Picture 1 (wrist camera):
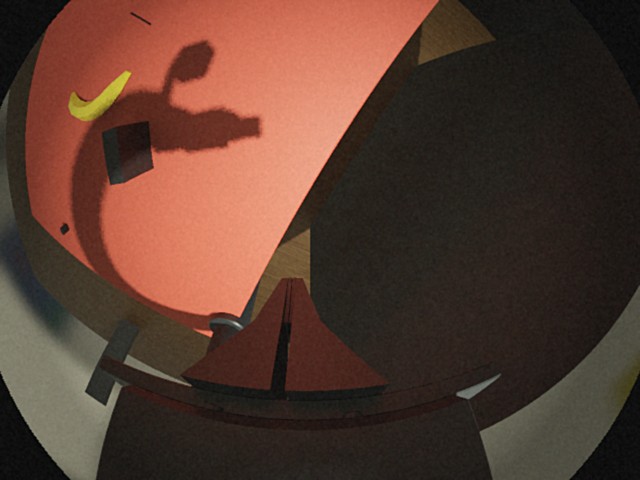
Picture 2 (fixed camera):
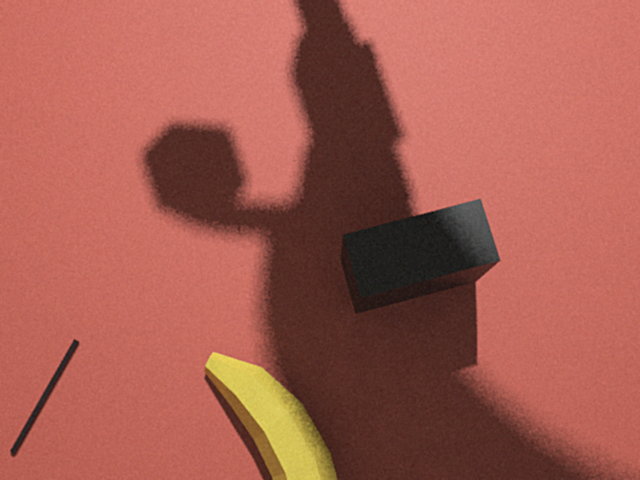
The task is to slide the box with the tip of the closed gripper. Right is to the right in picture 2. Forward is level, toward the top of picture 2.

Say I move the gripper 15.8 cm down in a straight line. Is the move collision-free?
Yes.
